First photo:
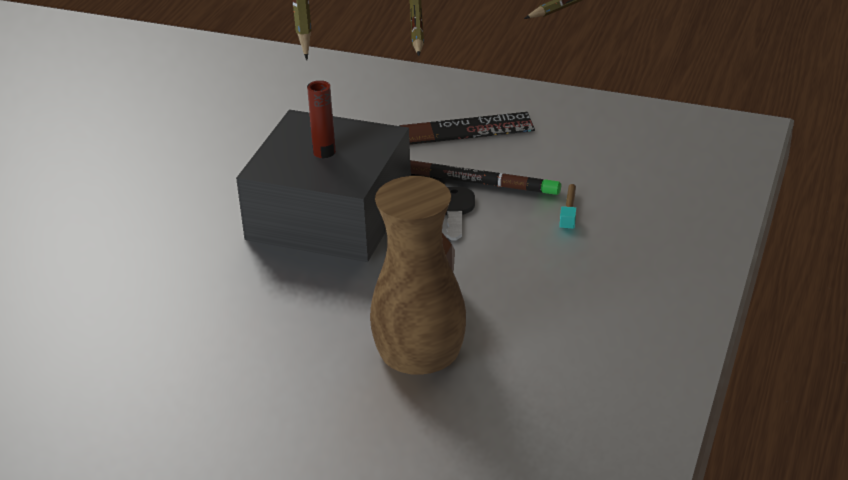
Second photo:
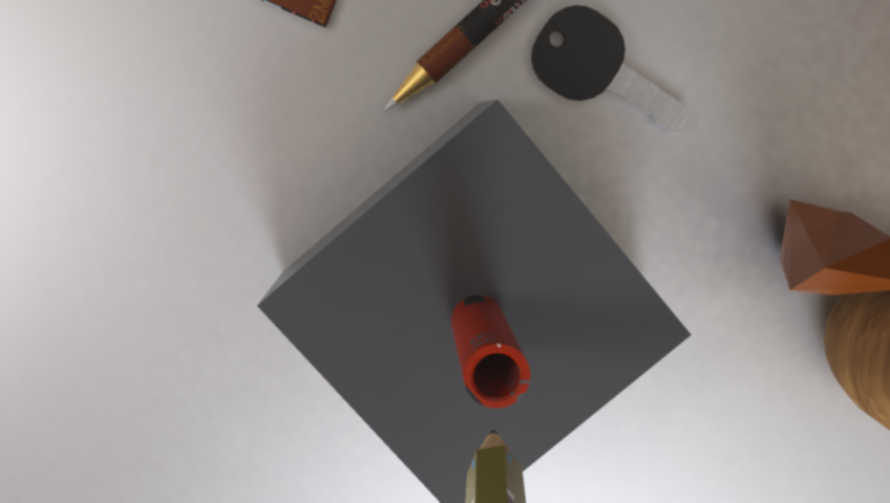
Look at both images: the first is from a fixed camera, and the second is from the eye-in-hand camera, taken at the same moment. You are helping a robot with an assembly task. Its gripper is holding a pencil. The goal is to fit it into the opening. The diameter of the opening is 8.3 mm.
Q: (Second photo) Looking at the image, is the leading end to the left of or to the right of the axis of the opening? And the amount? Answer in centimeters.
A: 0.33 cm left
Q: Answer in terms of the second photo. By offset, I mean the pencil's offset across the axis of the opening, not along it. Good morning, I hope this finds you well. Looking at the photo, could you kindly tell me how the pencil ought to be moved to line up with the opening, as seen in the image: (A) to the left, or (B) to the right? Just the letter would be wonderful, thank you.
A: B
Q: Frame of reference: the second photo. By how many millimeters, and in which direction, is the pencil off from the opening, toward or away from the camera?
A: 3.3 mm away from the camera
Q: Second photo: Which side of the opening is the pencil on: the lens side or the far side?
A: the far side
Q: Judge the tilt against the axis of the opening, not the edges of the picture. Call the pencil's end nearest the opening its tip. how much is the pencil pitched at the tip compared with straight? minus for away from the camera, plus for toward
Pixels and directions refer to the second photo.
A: -3.4°
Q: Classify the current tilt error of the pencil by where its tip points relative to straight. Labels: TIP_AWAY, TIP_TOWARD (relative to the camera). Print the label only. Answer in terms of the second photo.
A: TIP_AWAY
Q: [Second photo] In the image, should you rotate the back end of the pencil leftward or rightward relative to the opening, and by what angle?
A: Rightward, 4.6°
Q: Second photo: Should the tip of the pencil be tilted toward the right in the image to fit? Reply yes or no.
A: no
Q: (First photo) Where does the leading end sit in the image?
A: x=306, y=60
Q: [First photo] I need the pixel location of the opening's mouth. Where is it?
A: x=318, y=86
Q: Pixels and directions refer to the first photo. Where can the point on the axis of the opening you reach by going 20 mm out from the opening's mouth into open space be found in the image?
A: x=315, y=50
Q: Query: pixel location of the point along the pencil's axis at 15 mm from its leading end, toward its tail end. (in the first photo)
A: x=303, y=31
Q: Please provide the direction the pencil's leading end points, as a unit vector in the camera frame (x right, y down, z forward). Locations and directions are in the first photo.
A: [0.05, 0.86, 0.51]
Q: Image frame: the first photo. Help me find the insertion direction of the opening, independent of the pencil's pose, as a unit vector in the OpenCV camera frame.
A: [0.03, 0.80, 0.60]
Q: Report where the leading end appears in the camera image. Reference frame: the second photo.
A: x=493, y=432
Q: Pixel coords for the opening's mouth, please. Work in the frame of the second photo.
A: x=497, y=376
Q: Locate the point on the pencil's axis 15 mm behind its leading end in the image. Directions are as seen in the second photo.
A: x=494, y=469
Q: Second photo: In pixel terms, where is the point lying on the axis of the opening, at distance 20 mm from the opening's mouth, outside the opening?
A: x=511, y=418
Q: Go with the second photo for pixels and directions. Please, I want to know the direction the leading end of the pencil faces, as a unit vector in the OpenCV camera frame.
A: [0.05, -0.13, 0.99]
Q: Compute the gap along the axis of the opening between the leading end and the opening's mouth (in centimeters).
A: 1.51
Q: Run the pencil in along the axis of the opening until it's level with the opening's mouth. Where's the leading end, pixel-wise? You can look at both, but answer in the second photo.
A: x=484, y=399
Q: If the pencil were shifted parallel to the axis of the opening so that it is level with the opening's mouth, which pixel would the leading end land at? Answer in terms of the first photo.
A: x=309, y=86
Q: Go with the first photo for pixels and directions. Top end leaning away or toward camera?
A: away
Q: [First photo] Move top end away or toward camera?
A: toward
